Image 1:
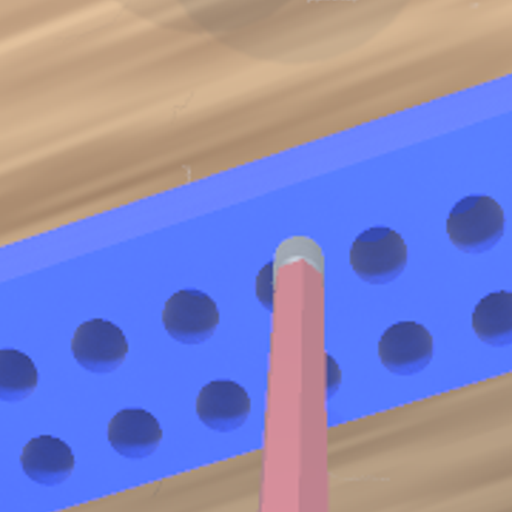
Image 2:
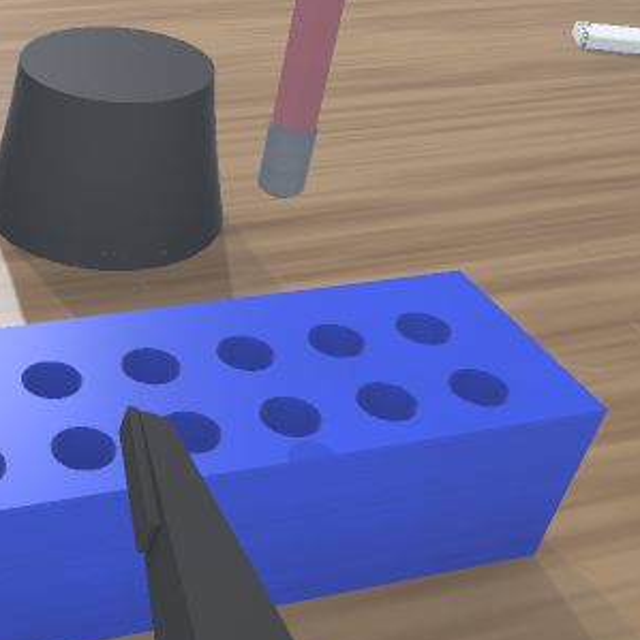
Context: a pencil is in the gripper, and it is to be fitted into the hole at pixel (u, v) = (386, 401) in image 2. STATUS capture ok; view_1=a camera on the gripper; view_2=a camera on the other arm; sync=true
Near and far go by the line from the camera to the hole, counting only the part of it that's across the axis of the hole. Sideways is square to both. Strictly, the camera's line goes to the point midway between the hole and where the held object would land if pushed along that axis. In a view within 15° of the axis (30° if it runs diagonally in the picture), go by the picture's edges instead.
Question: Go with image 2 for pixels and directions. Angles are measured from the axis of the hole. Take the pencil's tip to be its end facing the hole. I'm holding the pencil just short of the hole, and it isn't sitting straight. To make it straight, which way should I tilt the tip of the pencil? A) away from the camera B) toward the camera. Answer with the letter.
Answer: B
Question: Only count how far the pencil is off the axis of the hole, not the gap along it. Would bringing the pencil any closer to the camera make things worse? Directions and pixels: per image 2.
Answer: No
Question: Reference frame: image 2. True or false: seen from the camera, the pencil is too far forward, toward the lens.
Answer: False
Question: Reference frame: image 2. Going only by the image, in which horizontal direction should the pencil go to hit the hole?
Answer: Rightward
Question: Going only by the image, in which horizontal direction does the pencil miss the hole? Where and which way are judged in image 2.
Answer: Leftward
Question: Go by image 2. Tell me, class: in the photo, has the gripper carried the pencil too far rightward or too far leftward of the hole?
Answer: It has carried it too far leftward.
